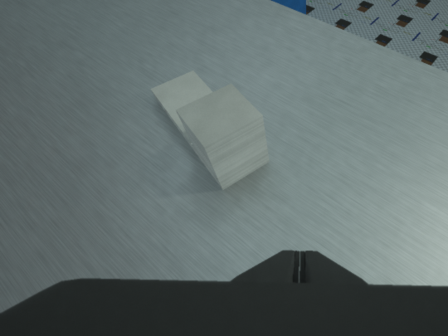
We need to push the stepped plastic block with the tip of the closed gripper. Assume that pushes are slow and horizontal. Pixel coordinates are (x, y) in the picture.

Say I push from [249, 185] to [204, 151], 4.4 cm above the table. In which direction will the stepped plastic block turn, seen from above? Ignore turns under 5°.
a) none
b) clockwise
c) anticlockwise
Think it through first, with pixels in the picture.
In the picture, it goes mostly left.
The center of mass is at [215, 127]. Projected to the push's height, it's at [209, 109].
The push's line passes below the center of mass.
Pushing left, below the center of mass, turns it clockwise.
Answer: b
